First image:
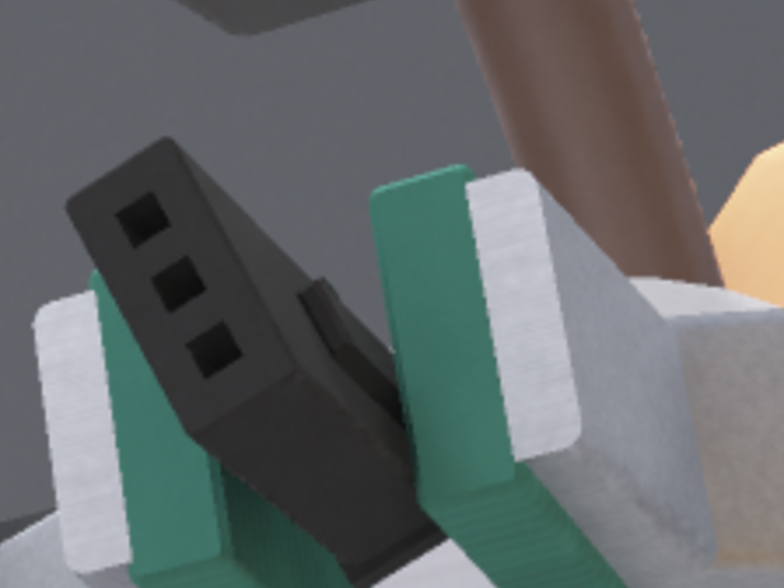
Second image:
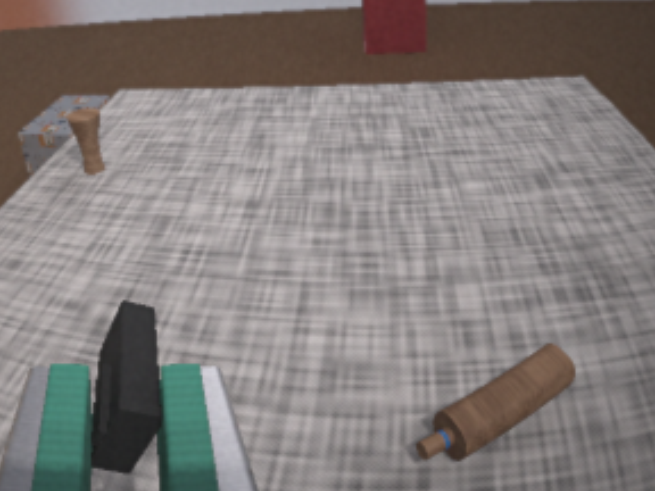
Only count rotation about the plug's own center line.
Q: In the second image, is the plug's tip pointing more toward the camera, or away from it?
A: Away
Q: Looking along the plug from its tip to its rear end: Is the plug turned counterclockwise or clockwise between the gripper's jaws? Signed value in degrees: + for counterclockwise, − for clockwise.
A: +18
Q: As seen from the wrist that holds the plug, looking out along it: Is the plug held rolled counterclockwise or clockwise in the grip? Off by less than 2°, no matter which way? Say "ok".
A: Clockwise
